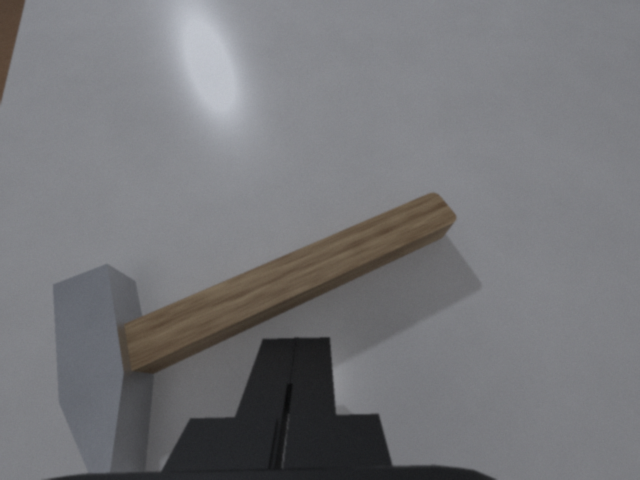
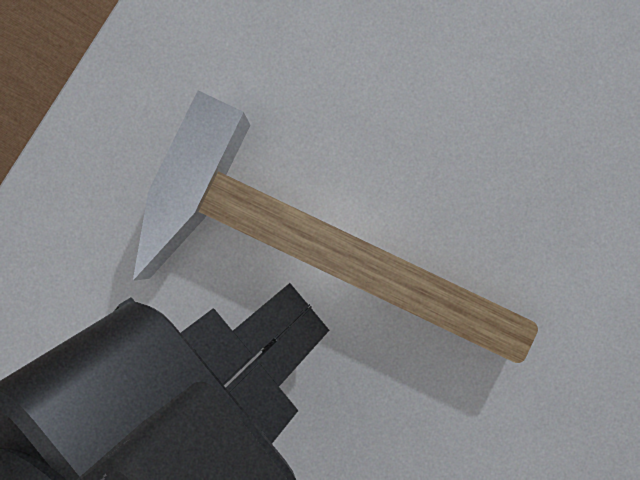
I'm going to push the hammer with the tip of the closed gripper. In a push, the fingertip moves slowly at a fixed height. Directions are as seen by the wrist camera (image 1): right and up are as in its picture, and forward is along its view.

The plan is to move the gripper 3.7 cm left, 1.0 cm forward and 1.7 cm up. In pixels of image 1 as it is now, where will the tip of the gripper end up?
(215, 301)

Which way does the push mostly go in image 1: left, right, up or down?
left

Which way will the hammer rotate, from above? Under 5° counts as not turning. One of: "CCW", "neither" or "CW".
CCW

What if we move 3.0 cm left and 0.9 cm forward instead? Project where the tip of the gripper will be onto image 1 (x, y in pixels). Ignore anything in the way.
(230, 343)

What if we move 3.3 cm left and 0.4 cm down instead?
(215, 360)

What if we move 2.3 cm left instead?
(241, 349)

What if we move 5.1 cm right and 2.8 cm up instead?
(421, 280)

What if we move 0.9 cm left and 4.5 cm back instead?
(249, 415)
